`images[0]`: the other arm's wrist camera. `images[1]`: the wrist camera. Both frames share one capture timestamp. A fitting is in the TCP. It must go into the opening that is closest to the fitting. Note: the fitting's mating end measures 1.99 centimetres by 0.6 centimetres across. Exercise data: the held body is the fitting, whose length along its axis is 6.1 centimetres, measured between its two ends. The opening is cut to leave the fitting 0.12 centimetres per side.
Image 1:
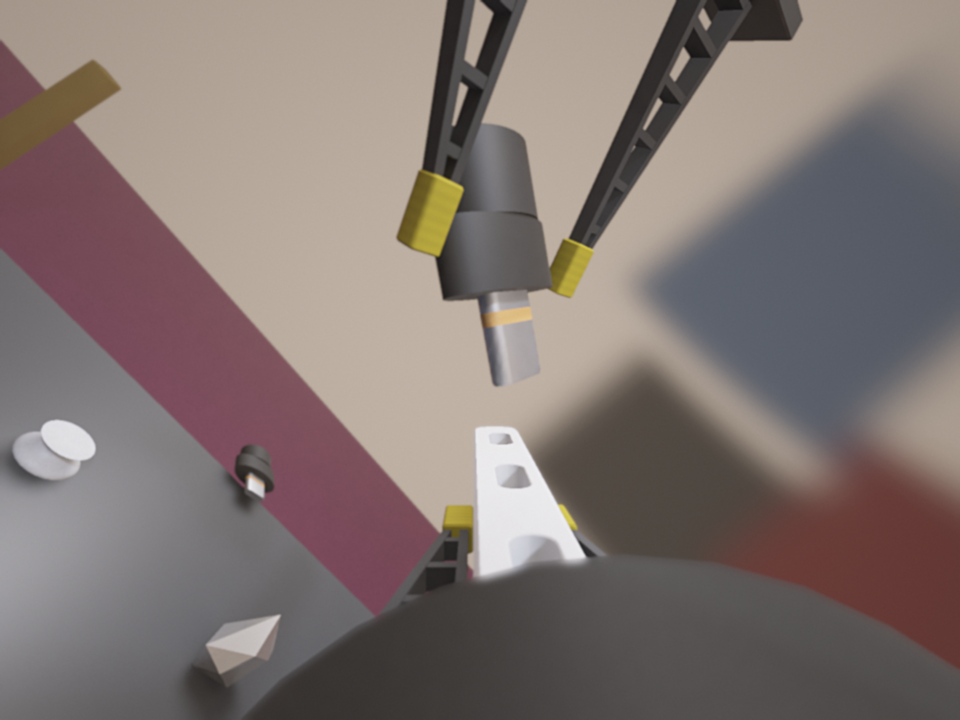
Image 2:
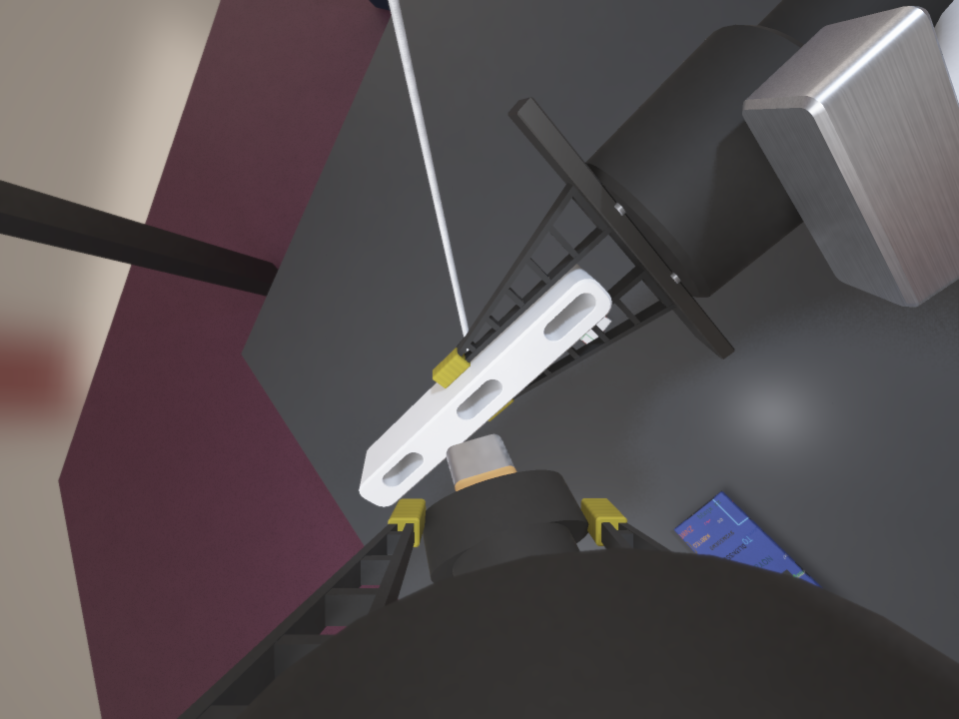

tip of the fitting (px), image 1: x=517, y=379
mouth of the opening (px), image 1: x=511, y=474
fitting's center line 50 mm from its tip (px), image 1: x=485, y=191
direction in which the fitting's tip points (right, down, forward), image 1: [0.18, 0.98, 0.08]
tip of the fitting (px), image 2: x=473, y=445
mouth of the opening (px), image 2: x=479, y=400
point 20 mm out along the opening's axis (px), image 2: x=485, y=431
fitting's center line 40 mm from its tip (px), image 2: x=511, y=549
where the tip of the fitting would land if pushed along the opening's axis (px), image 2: x=467, y=405
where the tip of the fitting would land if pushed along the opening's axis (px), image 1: x=517, y=469

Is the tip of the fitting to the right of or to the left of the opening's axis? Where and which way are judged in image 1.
right

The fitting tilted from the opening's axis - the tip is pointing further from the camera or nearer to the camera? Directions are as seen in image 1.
further

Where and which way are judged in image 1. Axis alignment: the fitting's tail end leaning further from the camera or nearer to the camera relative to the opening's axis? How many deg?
nearer, 4°

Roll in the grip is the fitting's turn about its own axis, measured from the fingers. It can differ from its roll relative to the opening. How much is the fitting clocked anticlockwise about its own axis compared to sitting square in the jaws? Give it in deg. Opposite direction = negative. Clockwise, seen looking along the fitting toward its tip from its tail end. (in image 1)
8

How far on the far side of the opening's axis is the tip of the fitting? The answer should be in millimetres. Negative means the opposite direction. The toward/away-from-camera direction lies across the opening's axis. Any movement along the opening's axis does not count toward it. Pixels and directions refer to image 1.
4.8

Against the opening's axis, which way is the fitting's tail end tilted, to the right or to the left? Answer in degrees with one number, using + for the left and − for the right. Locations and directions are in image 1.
10

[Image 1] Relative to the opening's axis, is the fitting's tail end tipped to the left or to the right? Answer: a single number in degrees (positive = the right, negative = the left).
-10

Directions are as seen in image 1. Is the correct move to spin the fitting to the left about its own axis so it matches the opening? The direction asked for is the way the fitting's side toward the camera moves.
no

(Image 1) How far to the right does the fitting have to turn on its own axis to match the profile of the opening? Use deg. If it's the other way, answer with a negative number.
37

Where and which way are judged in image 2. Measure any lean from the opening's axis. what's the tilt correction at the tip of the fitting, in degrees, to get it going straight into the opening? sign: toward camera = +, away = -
-6°

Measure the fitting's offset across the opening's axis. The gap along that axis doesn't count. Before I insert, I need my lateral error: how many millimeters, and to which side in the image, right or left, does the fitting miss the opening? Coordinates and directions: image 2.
4.9 mm, left

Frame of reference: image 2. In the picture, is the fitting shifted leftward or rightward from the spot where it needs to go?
It's shifted leftward.
